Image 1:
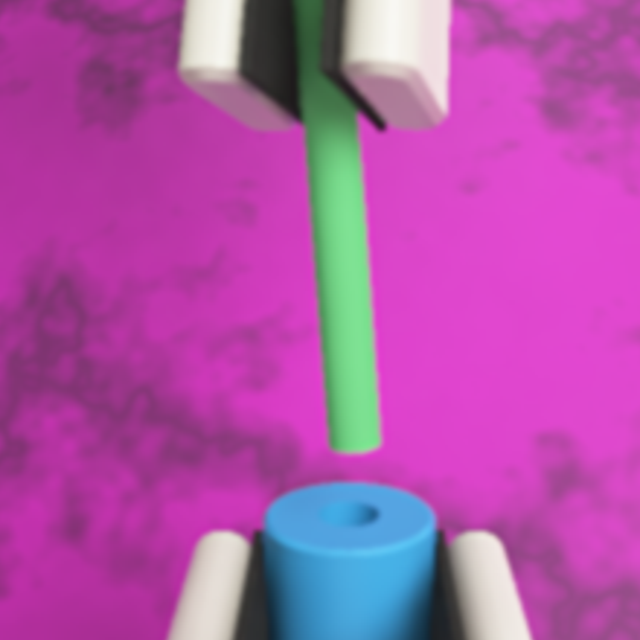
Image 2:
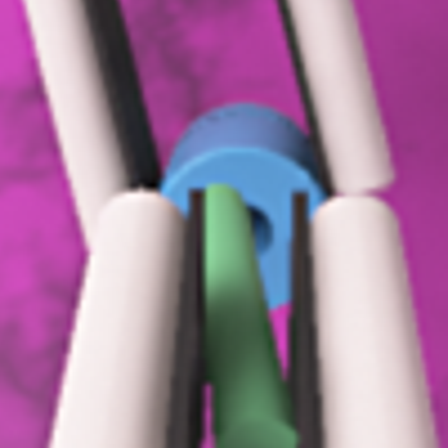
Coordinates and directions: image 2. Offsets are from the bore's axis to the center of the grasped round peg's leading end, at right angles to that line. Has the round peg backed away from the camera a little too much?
No

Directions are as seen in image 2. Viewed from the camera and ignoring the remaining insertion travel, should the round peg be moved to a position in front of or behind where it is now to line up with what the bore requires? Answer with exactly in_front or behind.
behind

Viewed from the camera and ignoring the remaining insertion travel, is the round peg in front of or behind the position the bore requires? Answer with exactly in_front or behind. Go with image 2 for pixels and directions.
in_front

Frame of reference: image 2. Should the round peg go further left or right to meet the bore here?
right

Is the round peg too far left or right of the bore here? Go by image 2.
left

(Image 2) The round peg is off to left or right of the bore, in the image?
Left

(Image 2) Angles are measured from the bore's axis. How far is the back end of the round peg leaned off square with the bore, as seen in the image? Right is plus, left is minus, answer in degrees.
4°

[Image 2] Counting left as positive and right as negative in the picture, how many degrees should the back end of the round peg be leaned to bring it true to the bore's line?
4°

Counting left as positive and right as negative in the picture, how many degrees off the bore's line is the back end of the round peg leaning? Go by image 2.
-4°
